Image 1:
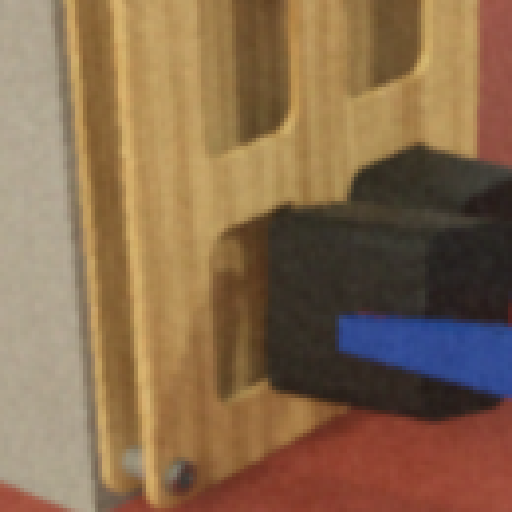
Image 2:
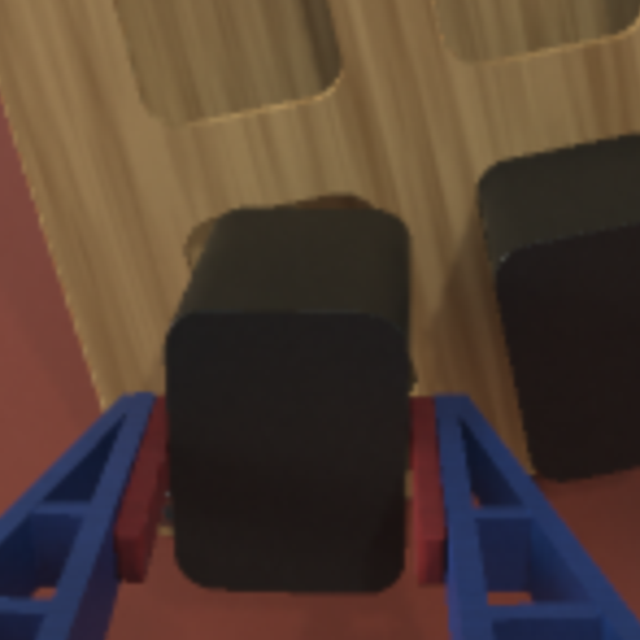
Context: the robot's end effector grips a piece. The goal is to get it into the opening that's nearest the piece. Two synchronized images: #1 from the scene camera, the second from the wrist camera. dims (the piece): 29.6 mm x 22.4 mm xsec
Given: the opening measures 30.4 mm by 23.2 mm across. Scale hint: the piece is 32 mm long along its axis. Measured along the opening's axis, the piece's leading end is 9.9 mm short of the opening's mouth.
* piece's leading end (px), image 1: (313, 296)
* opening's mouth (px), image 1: (259, 303)
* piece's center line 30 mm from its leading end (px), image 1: (459, 320)
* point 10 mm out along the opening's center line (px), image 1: (306, 318)
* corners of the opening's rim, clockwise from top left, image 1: (207, 237), (302, 194), (307, 364), (216, 412)
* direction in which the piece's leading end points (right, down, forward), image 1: [-0.75, -0.22, 0.62]
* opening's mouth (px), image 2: (303, 319)
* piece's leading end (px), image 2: (311, 333)
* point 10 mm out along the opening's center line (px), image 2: (300, 361)
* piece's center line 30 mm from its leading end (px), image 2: (288, 450)
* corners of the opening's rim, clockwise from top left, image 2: (176, 224), (371, 186), (424, 408), (241, 441)
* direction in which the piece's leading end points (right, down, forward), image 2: [0.04, -0.25, 0.97]
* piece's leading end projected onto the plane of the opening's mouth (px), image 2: (313, 293)
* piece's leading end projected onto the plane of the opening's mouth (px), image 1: (266, 281)
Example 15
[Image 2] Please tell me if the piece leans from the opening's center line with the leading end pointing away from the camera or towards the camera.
away
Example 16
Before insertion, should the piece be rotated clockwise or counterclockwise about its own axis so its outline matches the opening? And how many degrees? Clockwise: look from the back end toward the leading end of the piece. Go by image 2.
counterclockwise, 12°
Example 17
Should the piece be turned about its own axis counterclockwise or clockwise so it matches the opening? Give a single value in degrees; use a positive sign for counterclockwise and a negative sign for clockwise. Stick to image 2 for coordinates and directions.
12
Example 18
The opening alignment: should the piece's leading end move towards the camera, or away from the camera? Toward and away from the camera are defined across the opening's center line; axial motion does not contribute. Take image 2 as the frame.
away
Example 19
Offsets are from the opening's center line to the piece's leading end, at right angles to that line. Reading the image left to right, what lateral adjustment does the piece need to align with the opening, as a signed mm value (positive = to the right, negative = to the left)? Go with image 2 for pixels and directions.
-1.0 mm
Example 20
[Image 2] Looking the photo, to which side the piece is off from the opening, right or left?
Right
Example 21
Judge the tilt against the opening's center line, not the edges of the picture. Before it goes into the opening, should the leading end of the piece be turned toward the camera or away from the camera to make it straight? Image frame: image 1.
toward
